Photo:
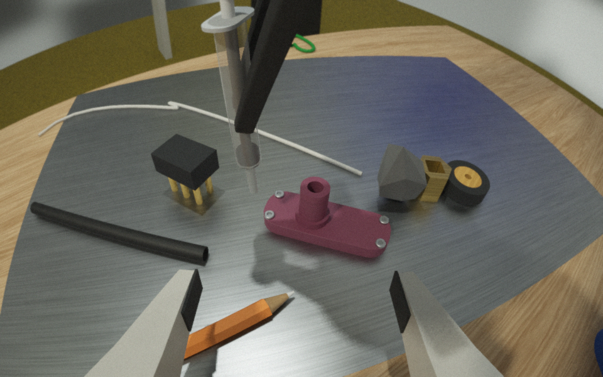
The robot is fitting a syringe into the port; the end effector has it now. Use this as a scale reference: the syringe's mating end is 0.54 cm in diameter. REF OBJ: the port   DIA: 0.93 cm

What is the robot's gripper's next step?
Tilt the syringe's top 3° to the right and 4° further from the camera, pivoting on its tip. Shift the syringe 33.7 mm to the right and 5.6 mm further from the camera. Then slide it straight in.
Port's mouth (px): (315, 186)
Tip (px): (254, 190)
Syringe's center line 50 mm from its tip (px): (241, 115)
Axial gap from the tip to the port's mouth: 1.7 mm
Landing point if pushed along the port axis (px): (254, 192)
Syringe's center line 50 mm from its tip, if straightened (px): (248, 111)
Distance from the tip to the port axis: 34.1 mm
